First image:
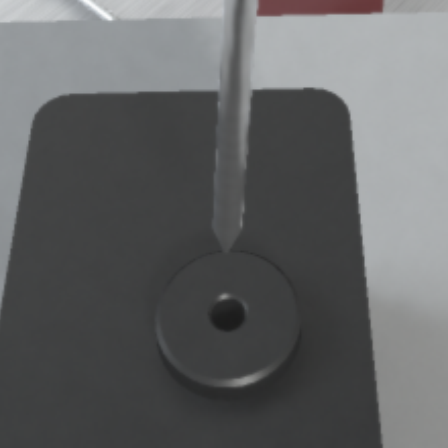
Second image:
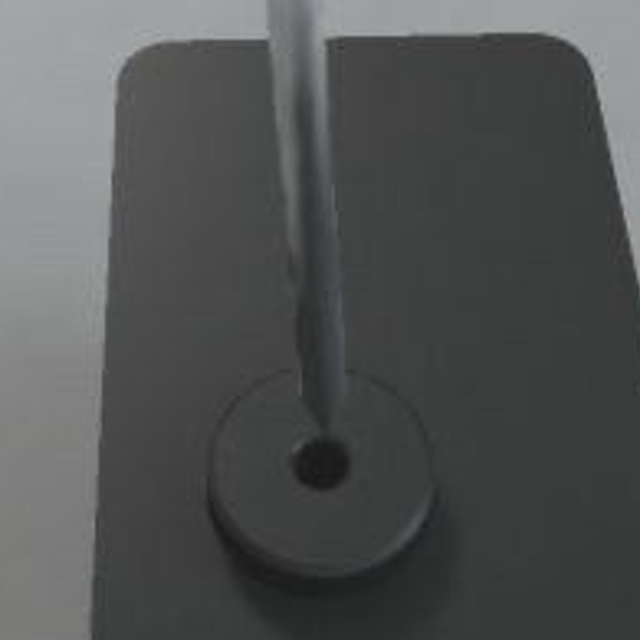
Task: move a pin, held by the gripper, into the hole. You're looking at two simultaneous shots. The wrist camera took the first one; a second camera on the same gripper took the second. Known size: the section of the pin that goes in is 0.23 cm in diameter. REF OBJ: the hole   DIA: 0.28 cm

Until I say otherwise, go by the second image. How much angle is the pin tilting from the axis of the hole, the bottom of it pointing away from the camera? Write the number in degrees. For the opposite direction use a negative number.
0
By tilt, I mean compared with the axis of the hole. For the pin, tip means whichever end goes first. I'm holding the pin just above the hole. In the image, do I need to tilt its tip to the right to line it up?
No
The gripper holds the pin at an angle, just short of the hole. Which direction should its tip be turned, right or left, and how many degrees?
Left, 3 degrees
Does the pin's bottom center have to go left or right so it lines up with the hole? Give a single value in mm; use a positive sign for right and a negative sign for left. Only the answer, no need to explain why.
-0.2
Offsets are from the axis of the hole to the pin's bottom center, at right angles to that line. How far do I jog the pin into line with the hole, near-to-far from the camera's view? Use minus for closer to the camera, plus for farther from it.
+1.9 mm
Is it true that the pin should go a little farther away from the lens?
Yes
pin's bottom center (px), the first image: (226, 251)
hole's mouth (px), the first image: (228, 312)
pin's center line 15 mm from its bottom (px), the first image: (232, 133)
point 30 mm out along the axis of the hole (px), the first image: (216, 71)
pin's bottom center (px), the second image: (325, 431)
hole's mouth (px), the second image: (321, 461)
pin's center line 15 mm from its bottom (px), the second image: (312, 243)
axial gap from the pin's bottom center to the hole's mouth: 5.9 mm
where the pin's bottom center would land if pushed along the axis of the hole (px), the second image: (323, 495)
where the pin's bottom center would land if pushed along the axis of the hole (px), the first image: (227, 291)
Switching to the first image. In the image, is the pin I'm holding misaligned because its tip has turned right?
No
